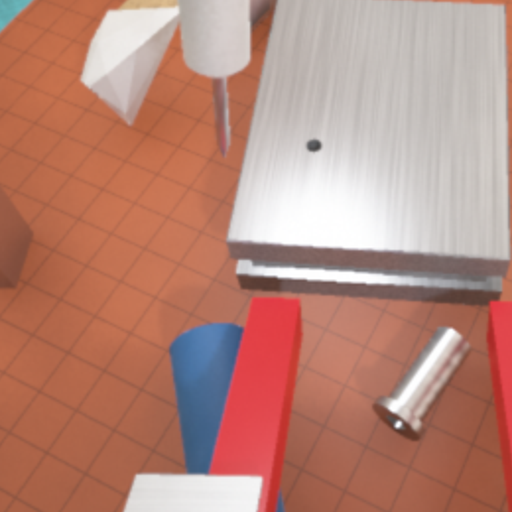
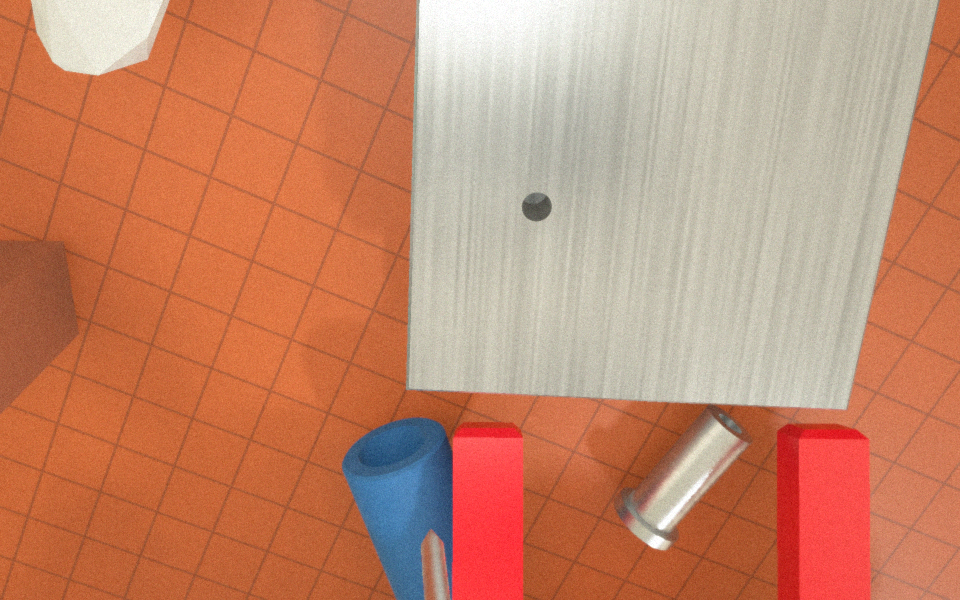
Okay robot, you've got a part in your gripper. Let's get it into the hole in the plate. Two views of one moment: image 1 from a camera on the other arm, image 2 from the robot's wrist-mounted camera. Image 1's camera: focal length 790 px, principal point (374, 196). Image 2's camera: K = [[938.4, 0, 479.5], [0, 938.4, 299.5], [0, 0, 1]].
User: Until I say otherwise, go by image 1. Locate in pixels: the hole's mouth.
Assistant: (314, 145)
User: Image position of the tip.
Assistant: (224, 156)
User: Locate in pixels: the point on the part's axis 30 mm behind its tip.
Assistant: (214, 13)
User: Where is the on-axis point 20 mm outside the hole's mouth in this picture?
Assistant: (307, 85)
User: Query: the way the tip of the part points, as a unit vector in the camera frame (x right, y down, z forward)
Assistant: [-0.09, 0.67, 0.74]
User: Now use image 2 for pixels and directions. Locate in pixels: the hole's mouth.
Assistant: (536, 206)
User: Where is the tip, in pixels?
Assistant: (430, 530)
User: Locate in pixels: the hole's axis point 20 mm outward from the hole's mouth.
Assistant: (547, 261)
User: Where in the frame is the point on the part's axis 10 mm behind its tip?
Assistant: (435, 581)
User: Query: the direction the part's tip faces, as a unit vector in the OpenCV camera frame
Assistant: [-0.10, -0.23, 0.97]
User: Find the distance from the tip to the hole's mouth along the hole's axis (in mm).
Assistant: 29.9 mm
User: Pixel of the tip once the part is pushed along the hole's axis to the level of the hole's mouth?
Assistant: (441, 395)
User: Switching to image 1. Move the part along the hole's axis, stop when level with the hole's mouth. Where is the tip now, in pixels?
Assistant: (247, 243)
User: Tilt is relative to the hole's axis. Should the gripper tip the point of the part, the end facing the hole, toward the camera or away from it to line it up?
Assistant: Away from it
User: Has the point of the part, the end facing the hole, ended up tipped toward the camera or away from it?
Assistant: Toward the camera
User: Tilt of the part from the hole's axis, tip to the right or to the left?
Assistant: Left
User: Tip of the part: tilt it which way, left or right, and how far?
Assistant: 7.3° to the right
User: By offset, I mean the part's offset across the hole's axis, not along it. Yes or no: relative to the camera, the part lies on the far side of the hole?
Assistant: No
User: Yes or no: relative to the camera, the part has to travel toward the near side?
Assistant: No
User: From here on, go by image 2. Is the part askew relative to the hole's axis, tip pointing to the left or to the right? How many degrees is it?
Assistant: Left, 5.7°
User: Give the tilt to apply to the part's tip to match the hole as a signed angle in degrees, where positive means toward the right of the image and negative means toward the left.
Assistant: +5.7°
